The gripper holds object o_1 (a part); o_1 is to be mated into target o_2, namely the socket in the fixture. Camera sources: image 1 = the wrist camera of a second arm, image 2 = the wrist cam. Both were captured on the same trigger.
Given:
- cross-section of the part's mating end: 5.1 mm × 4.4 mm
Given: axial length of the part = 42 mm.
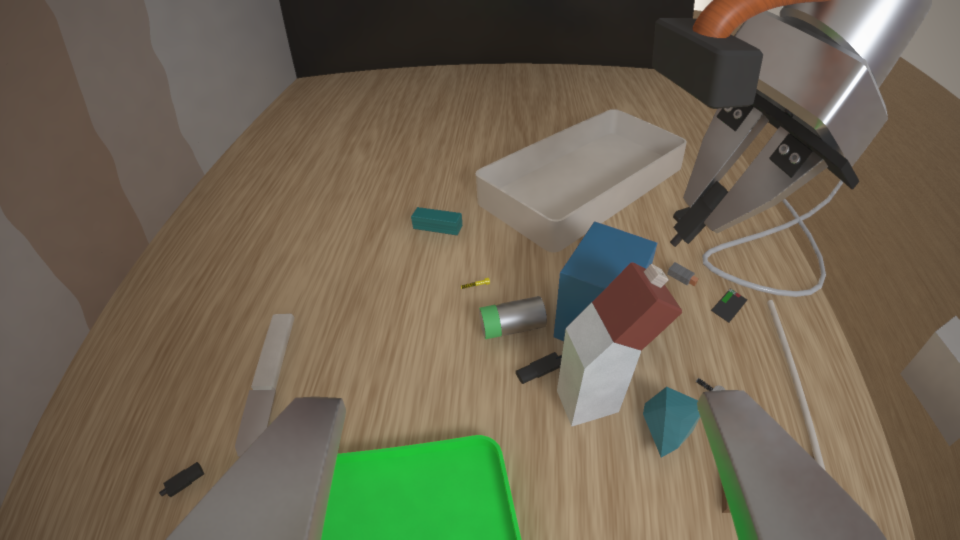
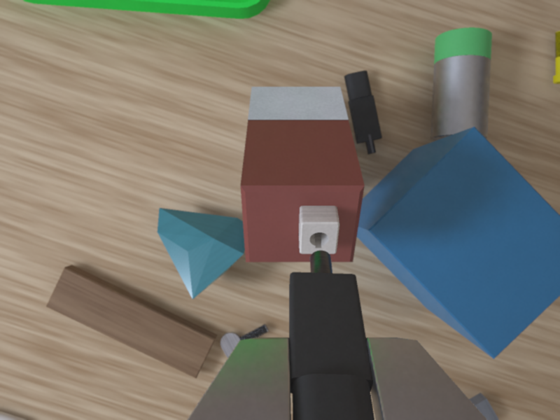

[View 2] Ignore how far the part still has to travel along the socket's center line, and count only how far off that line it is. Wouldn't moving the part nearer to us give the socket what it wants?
No
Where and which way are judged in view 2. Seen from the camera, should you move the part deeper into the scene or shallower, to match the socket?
Deeper
